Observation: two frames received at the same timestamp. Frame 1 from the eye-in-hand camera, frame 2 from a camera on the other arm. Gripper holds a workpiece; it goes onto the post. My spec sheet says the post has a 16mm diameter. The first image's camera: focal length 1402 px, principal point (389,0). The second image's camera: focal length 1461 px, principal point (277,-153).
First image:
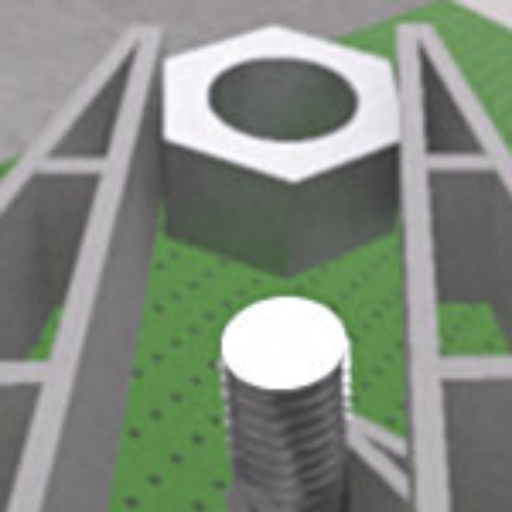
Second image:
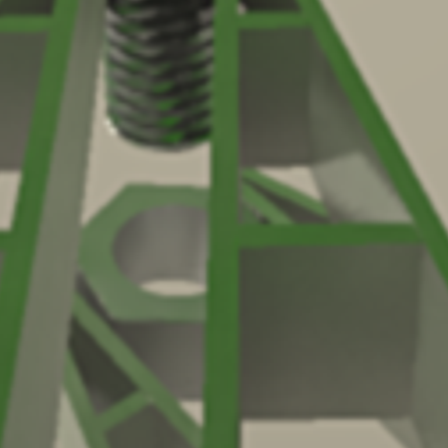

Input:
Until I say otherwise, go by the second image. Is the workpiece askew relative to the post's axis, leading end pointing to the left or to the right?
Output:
right
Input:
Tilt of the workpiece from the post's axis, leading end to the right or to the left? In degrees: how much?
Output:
4.9° right
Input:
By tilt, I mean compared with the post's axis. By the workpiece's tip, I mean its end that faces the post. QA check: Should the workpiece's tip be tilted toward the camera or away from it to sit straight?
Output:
The tip should be tilted 2.4° toward the camera.
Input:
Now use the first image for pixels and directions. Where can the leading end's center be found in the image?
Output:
(276,194)
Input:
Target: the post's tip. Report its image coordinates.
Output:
(283,341)
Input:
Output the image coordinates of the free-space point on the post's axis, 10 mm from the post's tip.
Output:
(280,280)
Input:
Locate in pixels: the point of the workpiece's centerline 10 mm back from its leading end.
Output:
(281,124)
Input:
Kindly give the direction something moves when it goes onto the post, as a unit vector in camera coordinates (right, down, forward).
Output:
[0.00, 0.86, 0.51]
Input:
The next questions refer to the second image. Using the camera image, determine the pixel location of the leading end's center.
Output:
(176,248)
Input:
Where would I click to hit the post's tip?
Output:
(170,113)
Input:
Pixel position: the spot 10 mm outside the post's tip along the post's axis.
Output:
(174,174)
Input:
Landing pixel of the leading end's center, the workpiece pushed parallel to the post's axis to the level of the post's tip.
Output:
(170,112)
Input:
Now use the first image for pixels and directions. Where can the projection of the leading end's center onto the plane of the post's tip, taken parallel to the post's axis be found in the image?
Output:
(283,340)
